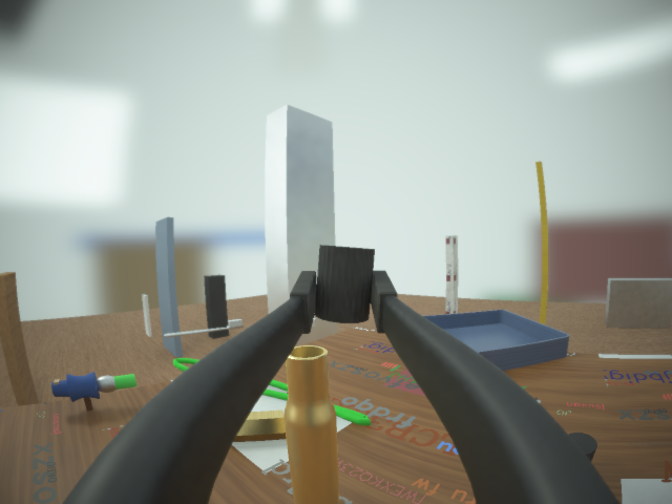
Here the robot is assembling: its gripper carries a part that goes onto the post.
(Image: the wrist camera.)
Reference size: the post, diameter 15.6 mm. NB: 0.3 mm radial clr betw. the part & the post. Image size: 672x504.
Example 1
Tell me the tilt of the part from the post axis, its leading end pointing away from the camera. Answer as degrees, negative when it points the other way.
1

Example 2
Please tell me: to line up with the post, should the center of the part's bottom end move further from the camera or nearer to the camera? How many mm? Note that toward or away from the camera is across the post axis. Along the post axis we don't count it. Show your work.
Leading end at [341, 316], post at [306, 351]
Gap along the axis ≈ 11.3 mm
Pushed straight on, it lands at [342, 344]
Its miss has a component of 6.2 px further from the camera
Scale that way ≈ 0.85 px/mm
Offset = 6.2 / 0.85 = 7.3 mm
=> nearer, 7.3 mm

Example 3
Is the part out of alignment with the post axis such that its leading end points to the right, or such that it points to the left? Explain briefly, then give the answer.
Leading end at [341, 316]
20 mm back along its center line: [346, 264]
If it were straight, that would be at [340, 264]
The difference has a component of 5.4 px to the right
At about 2.67 px/mm, that's 5.4 / 2.67 = 2.0 mm
Its rear end leans asin(2.0 / 20) = 6° that way, so its leading end points to the left
=> left

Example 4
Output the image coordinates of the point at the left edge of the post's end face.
[285, 352]

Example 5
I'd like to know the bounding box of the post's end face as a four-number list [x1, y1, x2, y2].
[285, 345, 327, 359]

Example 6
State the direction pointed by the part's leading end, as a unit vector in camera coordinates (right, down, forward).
[-0.08, 1.00, 0.02]
